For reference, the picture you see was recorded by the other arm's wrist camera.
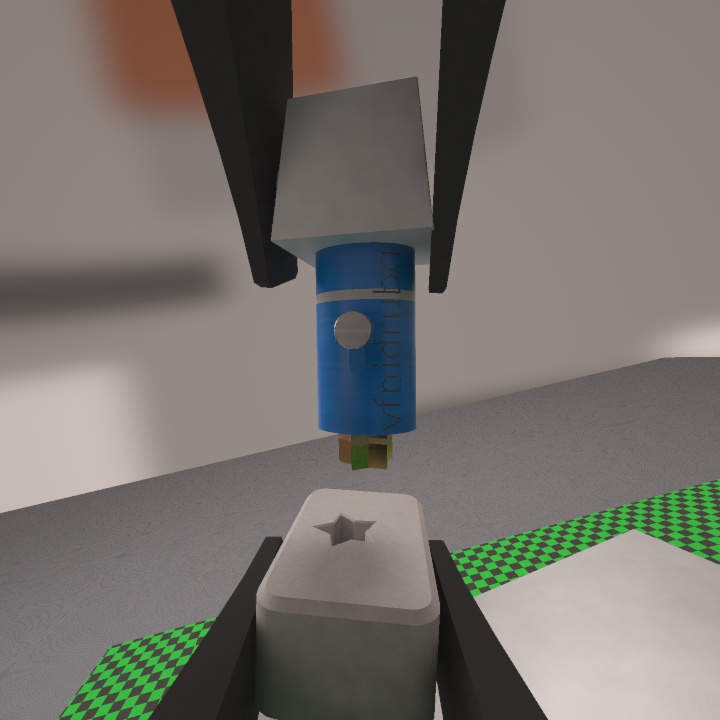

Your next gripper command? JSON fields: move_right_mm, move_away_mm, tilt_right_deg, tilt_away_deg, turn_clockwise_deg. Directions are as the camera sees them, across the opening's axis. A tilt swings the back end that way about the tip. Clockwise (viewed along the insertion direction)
{"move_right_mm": -3.2, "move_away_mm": -3.6, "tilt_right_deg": 3, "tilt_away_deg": -2, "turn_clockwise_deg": -8}
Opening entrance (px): (347, 529)
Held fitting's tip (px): (366, 463)
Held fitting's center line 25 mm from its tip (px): (365, 330)
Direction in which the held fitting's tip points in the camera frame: [0.01, 1.00, 0.03]
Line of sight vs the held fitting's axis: 73°
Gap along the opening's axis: 11.1 mm
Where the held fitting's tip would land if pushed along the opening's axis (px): (364, 520)
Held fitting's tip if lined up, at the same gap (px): (349, 468)
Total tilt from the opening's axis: 3°
